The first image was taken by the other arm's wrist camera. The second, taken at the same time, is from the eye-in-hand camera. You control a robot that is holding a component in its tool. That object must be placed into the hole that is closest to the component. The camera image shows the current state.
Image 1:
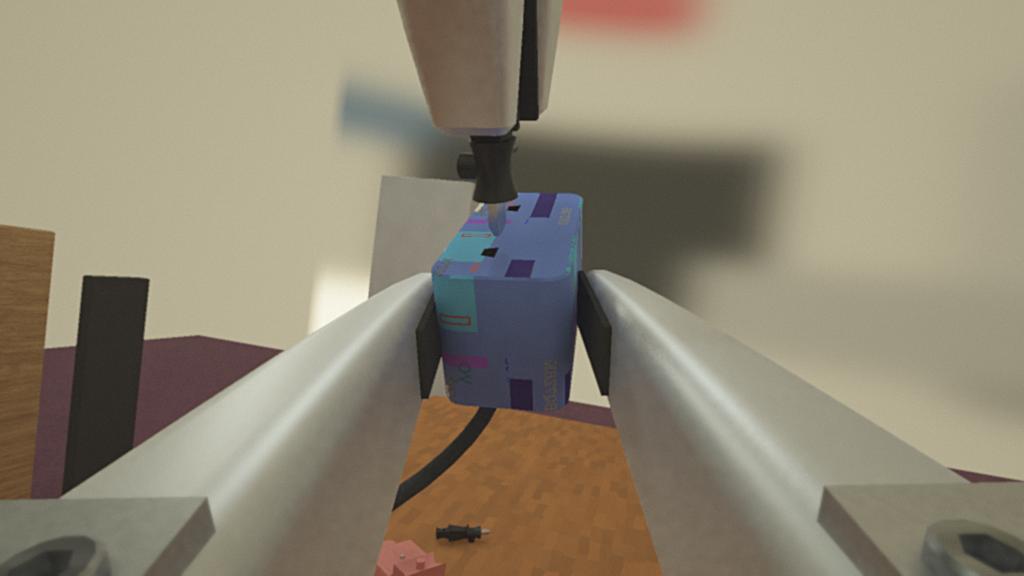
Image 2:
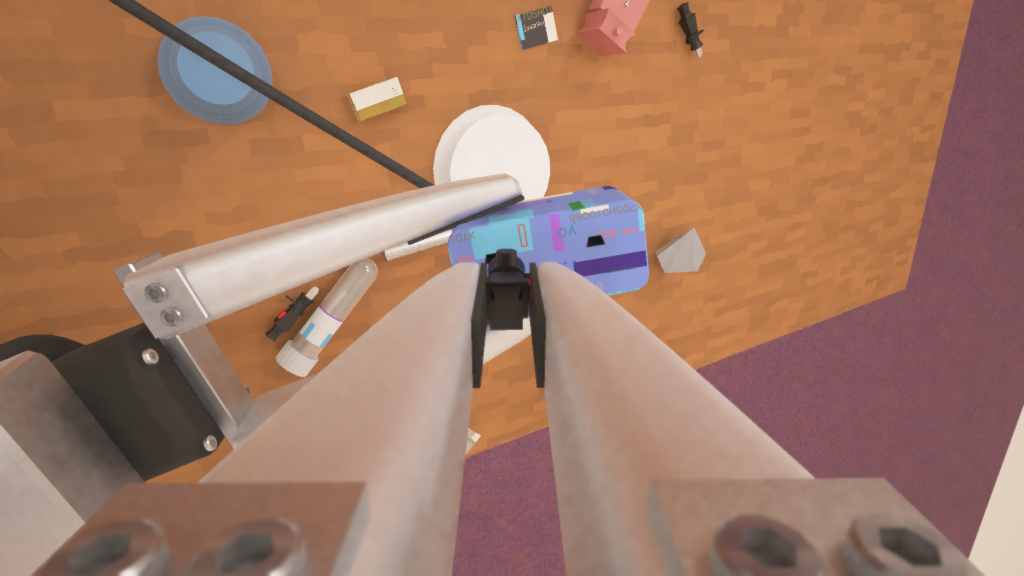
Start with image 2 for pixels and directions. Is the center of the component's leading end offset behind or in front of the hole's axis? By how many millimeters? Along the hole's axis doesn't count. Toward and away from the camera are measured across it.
behind, 0.2 mm
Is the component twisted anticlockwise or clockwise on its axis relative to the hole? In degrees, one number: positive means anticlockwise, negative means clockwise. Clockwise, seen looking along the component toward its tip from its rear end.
-10
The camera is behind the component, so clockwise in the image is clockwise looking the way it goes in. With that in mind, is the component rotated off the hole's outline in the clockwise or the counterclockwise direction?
It's rotated off in the clockwise direction.
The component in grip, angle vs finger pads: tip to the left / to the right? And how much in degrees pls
0 degrees
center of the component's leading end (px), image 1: [497, 234]
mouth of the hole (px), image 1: [489, 252]
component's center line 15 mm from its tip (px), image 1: [493, 171]
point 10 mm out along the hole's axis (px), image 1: [486, 210]
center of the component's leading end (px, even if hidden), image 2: [506, 262]
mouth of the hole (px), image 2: [493, 258]
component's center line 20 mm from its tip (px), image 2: [506, 280]
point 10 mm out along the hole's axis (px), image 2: [492, 266]
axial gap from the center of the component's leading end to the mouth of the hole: 2.7 mm
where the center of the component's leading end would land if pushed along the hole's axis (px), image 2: [506, 259]
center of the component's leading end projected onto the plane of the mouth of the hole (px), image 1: [498, 245]
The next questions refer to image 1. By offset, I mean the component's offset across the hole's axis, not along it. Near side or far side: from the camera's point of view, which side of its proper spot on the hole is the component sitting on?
Far side
